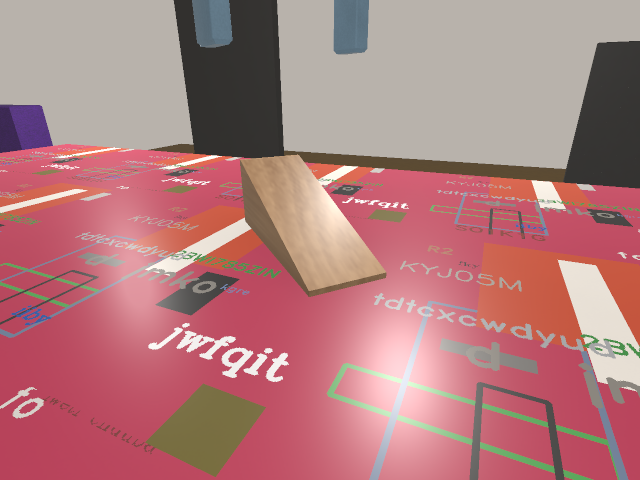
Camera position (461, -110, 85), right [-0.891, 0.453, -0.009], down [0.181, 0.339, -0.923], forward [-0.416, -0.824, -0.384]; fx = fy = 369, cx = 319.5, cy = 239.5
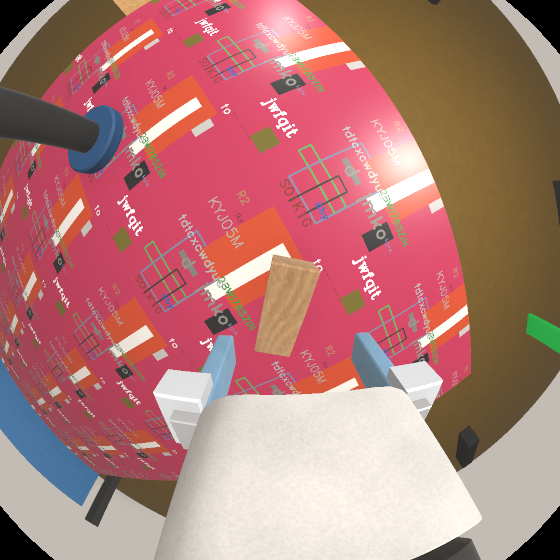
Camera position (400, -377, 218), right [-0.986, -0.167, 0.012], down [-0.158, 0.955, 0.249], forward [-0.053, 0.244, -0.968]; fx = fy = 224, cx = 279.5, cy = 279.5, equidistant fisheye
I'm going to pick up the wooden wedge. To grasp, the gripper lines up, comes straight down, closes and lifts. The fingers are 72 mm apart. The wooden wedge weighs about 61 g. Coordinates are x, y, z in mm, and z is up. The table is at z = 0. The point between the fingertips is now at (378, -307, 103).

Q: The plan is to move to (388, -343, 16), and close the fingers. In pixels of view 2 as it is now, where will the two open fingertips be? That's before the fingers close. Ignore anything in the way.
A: (245, 263) and (322, 262)

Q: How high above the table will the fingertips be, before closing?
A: 16 mm

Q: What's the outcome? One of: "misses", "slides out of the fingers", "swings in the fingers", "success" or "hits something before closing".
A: success

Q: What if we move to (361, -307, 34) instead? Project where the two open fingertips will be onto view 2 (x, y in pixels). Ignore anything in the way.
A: (266, 310) and (345, 308)

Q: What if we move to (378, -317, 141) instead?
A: (223, 374) and (381, 368)

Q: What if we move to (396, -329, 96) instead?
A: (211, 307) and (331, 306)
